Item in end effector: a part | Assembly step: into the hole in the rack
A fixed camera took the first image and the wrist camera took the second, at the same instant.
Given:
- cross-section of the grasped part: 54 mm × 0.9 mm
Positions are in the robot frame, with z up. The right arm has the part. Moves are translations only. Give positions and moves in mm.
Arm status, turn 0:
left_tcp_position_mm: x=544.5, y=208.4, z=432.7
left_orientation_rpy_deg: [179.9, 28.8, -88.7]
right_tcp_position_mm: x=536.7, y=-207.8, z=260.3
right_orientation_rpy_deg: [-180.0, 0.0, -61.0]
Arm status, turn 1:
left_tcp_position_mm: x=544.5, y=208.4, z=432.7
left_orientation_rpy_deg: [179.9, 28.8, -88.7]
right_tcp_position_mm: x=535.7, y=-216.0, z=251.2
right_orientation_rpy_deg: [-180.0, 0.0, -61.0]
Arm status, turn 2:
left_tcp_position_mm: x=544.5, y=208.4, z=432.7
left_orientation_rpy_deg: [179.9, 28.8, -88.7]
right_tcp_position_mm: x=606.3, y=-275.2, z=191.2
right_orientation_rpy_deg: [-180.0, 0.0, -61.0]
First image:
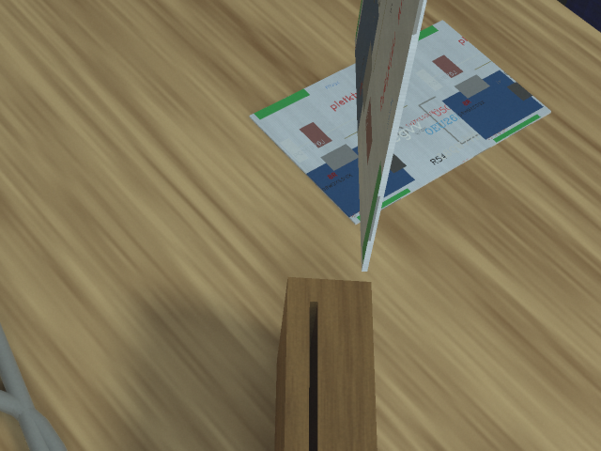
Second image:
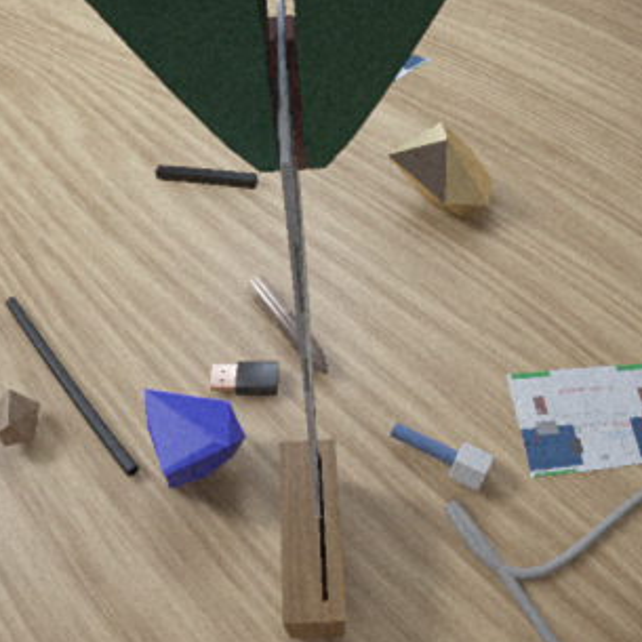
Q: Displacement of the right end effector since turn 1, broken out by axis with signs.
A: x=70.6, y=-59.2, z=-60.0

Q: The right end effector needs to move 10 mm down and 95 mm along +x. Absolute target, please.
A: x=701.3, y=-275.2, z=181.2
